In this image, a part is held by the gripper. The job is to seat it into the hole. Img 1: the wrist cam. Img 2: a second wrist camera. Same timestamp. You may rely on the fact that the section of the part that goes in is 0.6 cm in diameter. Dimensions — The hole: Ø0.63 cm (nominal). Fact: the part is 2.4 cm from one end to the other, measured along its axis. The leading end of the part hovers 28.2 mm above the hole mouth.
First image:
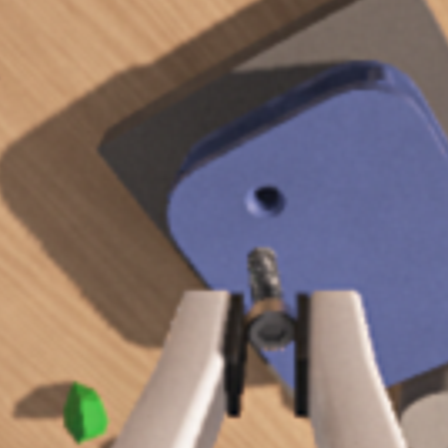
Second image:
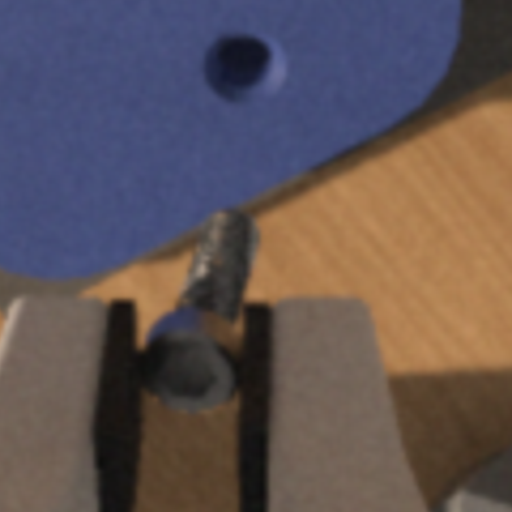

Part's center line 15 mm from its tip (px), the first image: (267, 302)
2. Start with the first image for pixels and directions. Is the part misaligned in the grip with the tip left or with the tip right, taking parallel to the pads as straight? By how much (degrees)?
8 degrees left
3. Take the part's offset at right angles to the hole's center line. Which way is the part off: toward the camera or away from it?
Toward the camera, 3 mm.
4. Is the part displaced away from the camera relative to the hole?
No
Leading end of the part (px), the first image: (261, 258)
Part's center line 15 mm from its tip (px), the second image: (205, 318)
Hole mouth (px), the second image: (244, 67)
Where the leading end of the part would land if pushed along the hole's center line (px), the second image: (233, 91)
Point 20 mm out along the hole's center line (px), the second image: (244, 162)
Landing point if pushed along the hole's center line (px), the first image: (270, 190)
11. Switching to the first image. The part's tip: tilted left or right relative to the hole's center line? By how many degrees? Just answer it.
9 degrees left
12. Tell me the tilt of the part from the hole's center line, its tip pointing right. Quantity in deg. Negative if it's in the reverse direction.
-9
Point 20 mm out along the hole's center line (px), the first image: (258, 248)
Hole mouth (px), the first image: (265, 201)
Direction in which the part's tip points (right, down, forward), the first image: [-0.08, -0.64, 0.76]
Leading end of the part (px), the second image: (232, 232)
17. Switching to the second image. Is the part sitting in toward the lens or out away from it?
out
